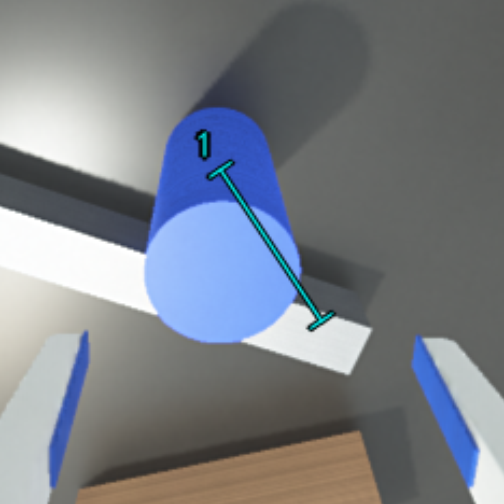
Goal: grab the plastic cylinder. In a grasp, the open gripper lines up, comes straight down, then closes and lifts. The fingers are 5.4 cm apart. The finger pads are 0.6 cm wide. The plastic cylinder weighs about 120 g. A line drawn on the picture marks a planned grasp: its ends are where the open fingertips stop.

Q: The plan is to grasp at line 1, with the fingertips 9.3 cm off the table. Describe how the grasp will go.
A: It slips out as the fingers close.
